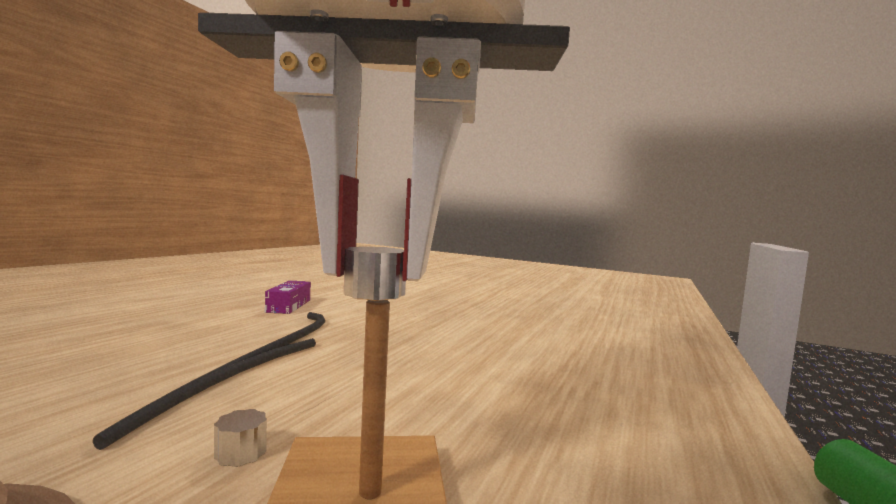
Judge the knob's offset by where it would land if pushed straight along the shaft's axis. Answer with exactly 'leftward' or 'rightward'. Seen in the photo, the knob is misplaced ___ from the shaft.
leftward
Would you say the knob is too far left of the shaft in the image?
Yes
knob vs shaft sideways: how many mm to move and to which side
1.2 mm, right
